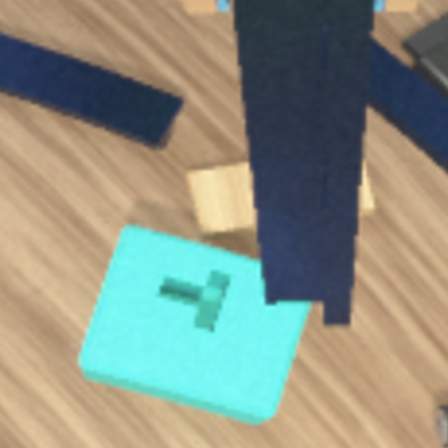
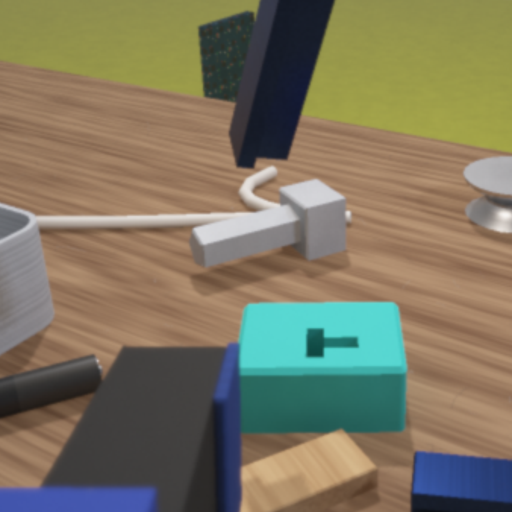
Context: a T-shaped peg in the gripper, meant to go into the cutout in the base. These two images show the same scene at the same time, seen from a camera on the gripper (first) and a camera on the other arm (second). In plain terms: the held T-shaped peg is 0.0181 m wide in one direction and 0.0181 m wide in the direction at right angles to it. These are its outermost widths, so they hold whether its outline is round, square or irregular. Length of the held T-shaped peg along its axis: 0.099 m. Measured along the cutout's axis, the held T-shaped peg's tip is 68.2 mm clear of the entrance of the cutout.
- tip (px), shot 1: [307, 293]
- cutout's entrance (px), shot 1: [191, 294]
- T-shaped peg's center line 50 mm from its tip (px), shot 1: [304, 149]
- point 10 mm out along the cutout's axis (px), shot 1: [194, 286]
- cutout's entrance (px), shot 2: [332, 342]
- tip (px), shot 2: [258, 153]
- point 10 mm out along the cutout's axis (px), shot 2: [331, 318]
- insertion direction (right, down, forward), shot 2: [0.02, 0.89, 0.45]
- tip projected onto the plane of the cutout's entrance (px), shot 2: [268, 330]
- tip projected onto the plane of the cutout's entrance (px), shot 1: [260, 343]

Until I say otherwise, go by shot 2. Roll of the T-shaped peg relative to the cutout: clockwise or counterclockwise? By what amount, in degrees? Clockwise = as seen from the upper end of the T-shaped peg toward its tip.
counterclockwise, 15.1°

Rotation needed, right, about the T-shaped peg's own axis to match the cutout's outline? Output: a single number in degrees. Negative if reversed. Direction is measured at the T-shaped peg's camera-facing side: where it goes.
-15.1

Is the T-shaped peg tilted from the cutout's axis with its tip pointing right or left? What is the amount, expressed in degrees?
left, 15.5°

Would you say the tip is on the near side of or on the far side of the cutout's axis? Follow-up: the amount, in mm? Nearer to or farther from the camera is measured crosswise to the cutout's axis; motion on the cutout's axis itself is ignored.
far side, 9.6 mm

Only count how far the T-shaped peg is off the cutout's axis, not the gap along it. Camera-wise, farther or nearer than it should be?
Farther

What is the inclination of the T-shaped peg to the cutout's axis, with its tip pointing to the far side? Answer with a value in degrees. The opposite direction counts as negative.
15.1

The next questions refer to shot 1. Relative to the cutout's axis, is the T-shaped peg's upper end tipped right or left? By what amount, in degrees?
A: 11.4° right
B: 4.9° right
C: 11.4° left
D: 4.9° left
C
